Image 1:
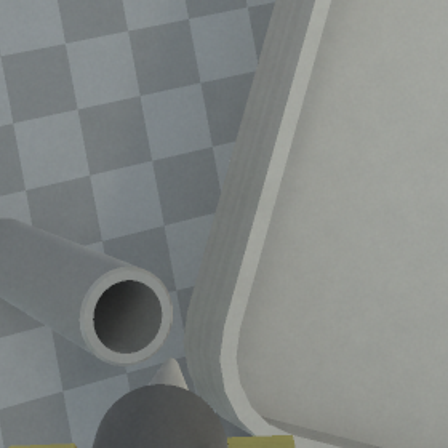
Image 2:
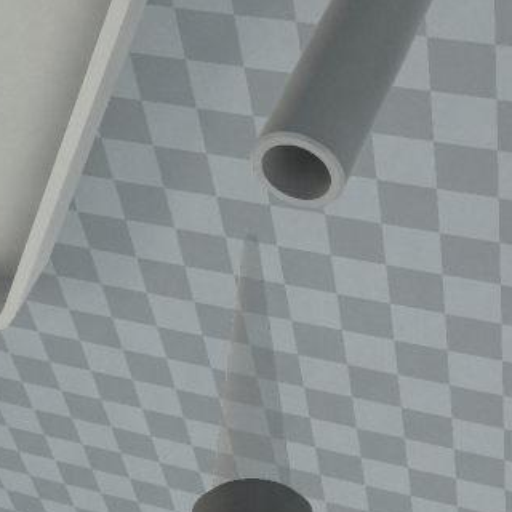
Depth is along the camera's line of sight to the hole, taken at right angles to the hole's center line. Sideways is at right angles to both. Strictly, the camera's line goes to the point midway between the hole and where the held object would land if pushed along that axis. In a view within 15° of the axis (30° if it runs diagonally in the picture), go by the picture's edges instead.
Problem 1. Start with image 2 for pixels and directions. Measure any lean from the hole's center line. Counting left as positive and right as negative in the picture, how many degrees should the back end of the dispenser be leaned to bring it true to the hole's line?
20°
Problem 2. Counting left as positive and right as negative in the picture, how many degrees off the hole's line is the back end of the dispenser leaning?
-20°
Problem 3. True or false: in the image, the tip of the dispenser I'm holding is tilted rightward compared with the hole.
False
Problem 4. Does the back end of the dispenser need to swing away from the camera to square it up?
Yes
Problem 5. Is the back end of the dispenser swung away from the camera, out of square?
No
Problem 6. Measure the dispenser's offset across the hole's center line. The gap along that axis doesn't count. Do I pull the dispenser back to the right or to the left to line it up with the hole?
right
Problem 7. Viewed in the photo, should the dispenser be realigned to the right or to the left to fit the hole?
Right
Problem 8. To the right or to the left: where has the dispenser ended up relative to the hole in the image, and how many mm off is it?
To the left, 1.1 mm
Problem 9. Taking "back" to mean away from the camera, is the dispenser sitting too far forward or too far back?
too far forward
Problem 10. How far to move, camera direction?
2.7 mm away from the camera.
